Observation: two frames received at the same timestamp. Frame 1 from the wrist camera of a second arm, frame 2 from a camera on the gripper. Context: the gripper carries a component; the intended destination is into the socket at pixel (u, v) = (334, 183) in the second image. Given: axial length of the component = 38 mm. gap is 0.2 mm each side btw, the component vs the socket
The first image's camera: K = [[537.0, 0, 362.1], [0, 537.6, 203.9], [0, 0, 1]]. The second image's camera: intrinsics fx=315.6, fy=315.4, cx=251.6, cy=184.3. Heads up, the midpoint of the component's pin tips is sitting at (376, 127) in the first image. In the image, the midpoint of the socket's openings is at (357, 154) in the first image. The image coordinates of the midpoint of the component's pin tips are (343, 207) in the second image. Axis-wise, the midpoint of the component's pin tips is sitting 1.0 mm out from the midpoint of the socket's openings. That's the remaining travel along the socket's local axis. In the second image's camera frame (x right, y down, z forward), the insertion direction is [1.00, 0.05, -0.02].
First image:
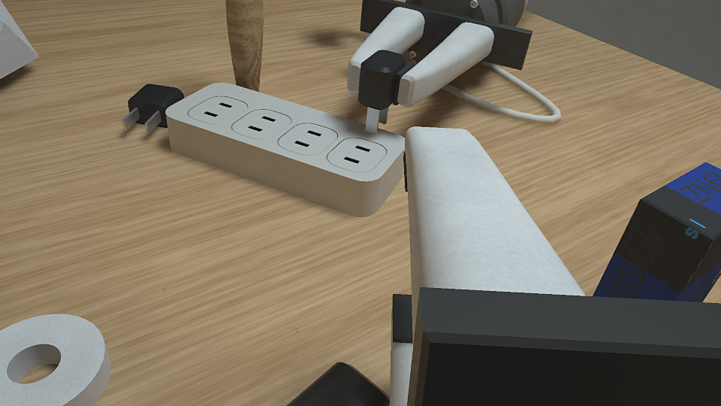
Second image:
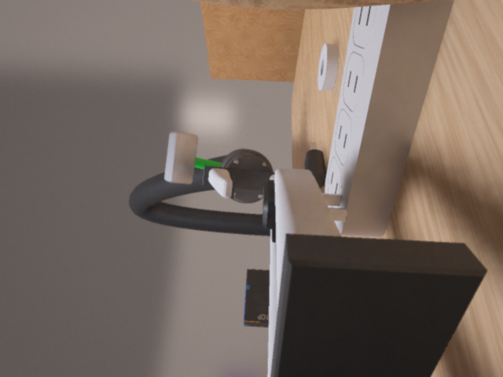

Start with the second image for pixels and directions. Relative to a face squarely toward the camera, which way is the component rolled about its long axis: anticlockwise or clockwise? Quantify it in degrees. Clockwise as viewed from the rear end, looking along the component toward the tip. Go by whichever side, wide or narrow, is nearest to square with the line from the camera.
clockwise, 32°
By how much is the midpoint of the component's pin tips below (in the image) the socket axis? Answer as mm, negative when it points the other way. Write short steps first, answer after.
Tip at (343, 207), socket at (334, 183)
Gap along the axis ≈ 1.0 mm
Pushed straight in, it lands at (345, 207)
Its miss has a component of 23.3 px toward the bottom of the picture
Scale that way ≈ 1.93 px/mm
Offset = 23.3 / 1.93 = 12.1 mm
So: 12.1
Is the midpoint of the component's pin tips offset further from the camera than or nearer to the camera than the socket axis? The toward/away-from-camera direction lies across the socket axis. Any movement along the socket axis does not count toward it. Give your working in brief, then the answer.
The second image: tip at (343, 207), socket at (334, 183)
The first image: tip at (376, 127), socket at (357, 154)
Let g be the gap along the axis, d the offset away from the second image's camera, and s the offset downward in the second image
s ≈ 12.1 mm
In the second image it looks -5.0 mm out along the axis: 0.97 g + 0.23 d - 0.01 s = -5.0
In the first image it looks 15.0 mm out along the axis: 0.85 g - 0.51 d + 0.07 s = 15.0
Solving: g = 1.1 mm, d = -25.9 mm
So: nearer
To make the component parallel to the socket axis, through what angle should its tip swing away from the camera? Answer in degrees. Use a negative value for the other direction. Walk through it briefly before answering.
If it were straight, the component would be seen about 75° from end-on
It's seen about 75° from end-on
Its rear end leans 75 - 75 = 0°
So: 0
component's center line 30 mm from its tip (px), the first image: (382, 74)
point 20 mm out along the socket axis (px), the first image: (360, 117)
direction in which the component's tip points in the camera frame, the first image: [-0.09, 0.80, 0.59]
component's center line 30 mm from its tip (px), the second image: (280, 204)
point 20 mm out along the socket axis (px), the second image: (298, 181)
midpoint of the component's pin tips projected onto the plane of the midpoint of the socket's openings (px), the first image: (375, 129)
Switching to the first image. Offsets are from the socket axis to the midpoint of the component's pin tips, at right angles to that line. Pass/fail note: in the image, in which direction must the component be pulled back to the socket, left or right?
Left
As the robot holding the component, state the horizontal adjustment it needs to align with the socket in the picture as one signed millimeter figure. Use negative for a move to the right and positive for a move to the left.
+8.1 mm
